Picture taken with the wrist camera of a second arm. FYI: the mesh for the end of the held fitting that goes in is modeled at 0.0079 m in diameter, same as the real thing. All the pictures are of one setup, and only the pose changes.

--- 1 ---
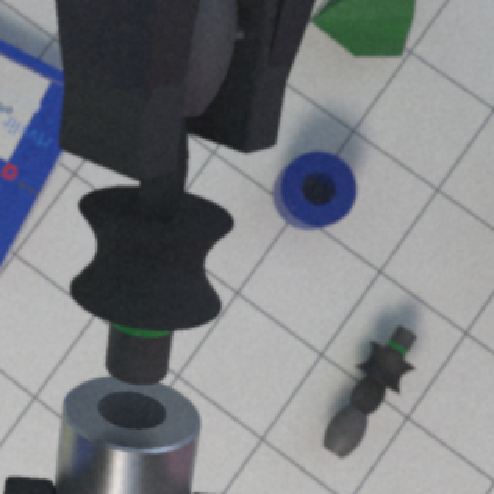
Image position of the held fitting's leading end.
x=136, y=369

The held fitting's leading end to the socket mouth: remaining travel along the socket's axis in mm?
5.6 mm

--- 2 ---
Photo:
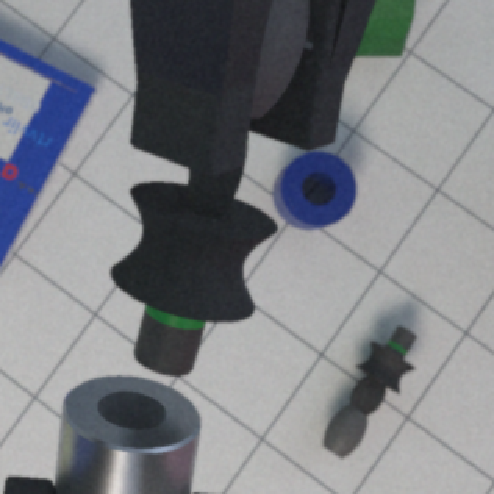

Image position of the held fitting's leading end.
x=162, y=361

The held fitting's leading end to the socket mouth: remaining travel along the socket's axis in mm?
5.3 mm

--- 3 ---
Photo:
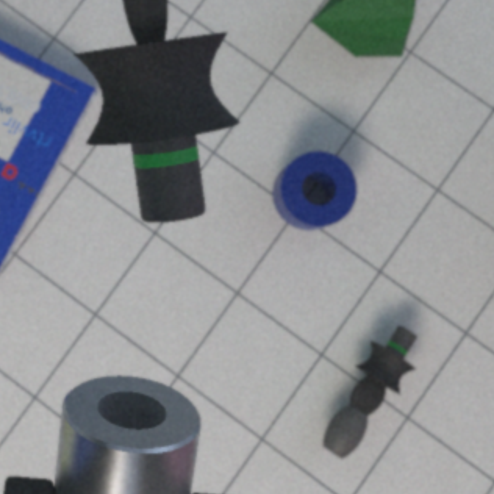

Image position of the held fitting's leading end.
x=173, y=216

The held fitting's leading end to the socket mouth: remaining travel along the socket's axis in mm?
25.3 mm

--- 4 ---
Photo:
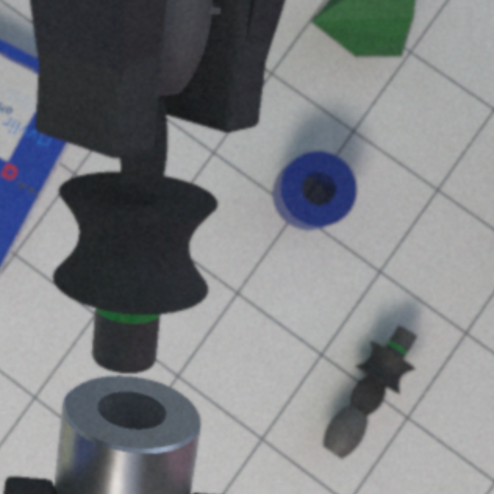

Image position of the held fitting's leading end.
x=123, y=358

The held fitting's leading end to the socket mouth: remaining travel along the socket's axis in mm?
8.0 mm

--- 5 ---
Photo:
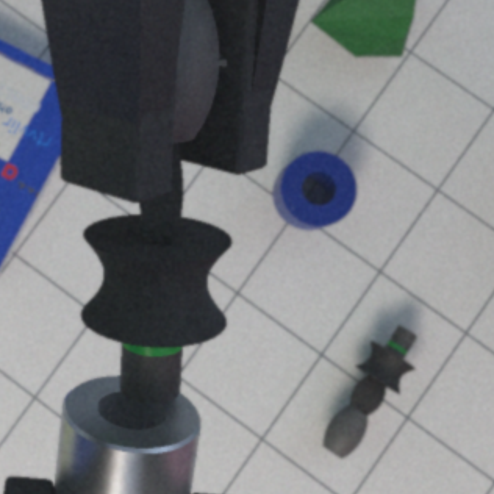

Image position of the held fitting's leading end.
x=149, y=390

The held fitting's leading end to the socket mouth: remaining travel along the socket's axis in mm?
0.5 mm

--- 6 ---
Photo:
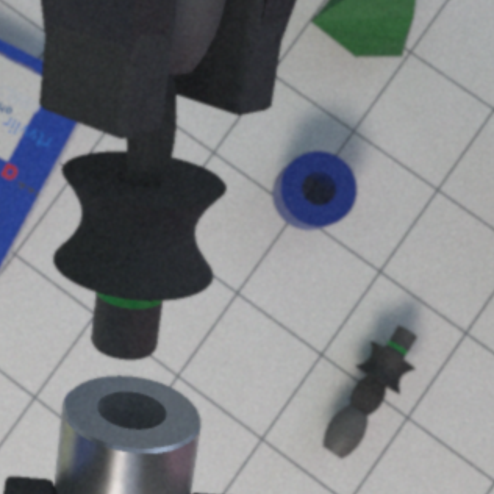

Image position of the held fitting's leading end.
x=123, y=344

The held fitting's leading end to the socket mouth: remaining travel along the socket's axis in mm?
11.4 mm

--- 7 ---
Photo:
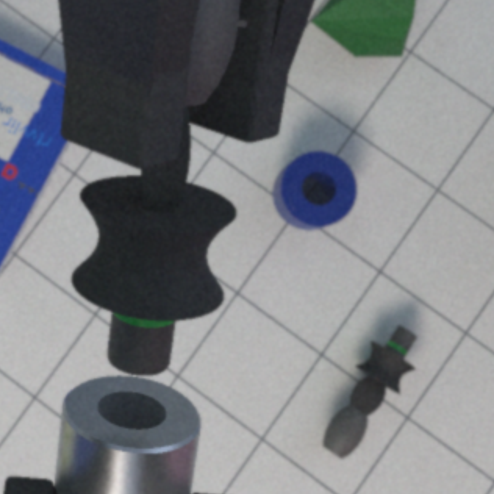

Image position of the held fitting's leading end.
x=138, y=360

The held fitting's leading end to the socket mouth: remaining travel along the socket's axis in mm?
7.0 mm

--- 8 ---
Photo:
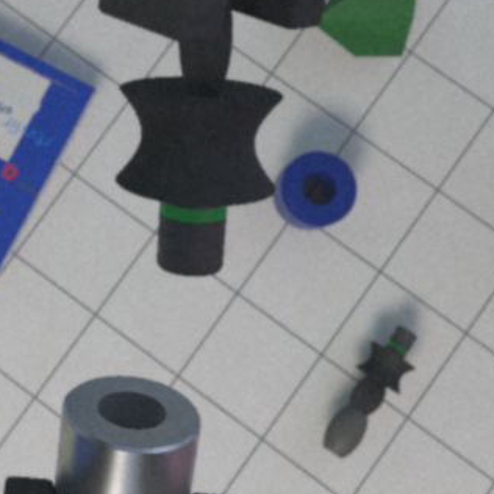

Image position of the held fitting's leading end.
x=189, y=265

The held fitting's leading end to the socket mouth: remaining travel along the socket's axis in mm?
20.8 mm
